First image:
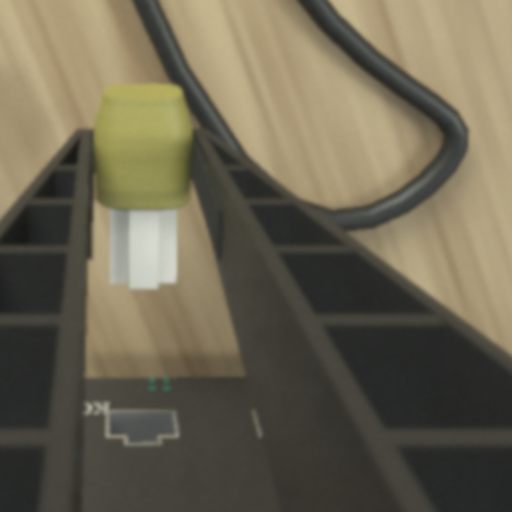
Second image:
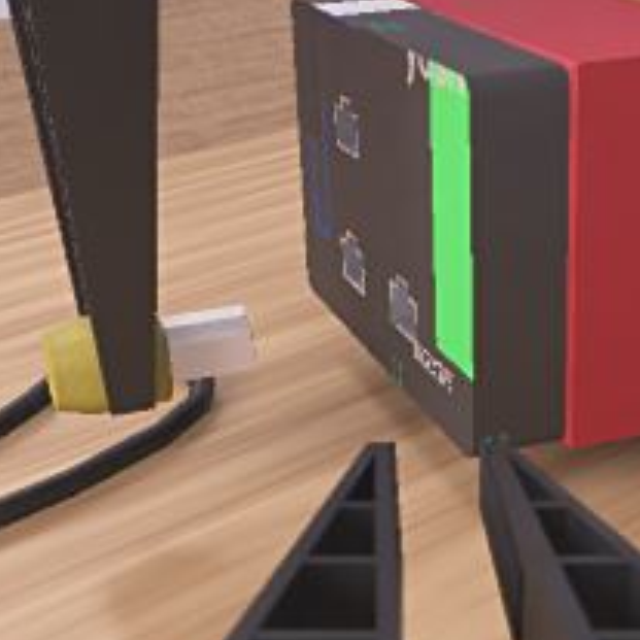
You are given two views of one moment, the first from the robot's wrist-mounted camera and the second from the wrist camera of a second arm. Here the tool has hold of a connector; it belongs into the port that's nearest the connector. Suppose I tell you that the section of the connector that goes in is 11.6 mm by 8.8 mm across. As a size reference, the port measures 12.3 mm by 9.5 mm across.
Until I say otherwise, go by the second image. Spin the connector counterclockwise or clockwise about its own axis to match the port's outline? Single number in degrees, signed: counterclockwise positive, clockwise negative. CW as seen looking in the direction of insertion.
0
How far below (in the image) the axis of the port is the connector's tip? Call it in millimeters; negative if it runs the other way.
0.0
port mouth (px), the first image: [141, 423]
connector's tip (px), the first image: [142, 276]
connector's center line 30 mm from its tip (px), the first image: [142, 114]
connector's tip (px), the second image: [246, 338]
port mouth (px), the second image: [403, 312]
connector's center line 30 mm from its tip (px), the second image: [74, 368]
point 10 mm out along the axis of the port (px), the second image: [351, 321]
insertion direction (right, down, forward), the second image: [0.94, -0.16, 0.29]
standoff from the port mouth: 29.4 mm
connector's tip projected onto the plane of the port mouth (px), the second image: [403, 312]
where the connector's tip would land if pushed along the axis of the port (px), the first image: [141, 423]
